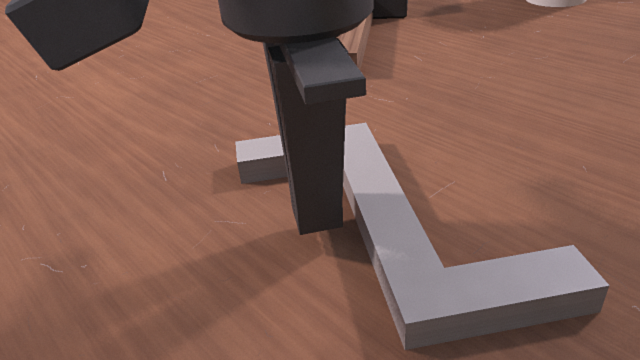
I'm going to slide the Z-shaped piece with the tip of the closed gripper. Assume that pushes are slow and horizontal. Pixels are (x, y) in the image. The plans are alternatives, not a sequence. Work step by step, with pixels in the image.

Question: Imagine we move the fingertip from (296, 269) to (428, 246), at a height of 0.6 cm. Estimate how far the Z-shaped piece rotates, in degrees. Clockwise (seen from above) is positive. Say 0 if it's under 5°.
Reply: Center of mass: (380, 209)
Looking along the push, its line passes 3.0 cm right of the center of mass.
Pushing on the right turns it counterclockwise.
Answer: -20

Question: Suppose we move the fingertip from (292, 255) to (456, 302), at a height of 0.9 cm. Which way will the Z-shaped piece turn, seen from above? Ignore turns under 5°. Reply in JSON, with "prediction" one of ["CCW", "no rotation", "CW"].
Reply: Center of mass: (380, 209)
Looking along the push, its line passes 4.6 cm right of the center of mass.
Pushing on the right turns it counterclockwise.
Answer: {"prediction": "CCW"}
